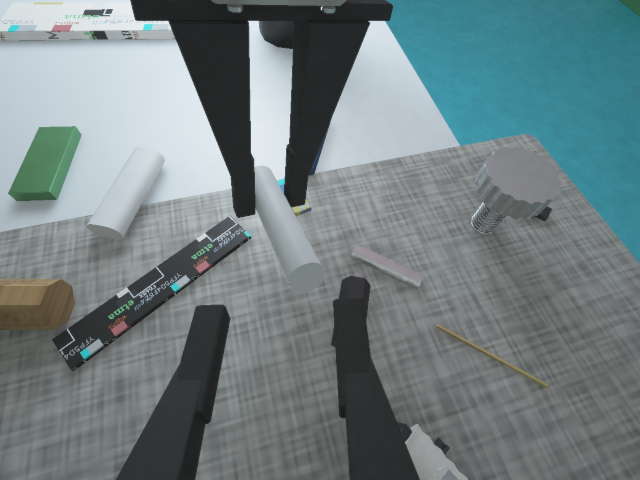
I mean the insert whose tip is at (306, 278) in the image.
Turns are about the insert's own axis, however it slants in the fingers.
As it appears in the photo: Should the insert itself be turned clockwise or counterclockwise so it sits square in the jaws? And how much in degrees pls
15° clockwise

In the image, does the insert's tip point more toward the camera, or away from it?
Toward
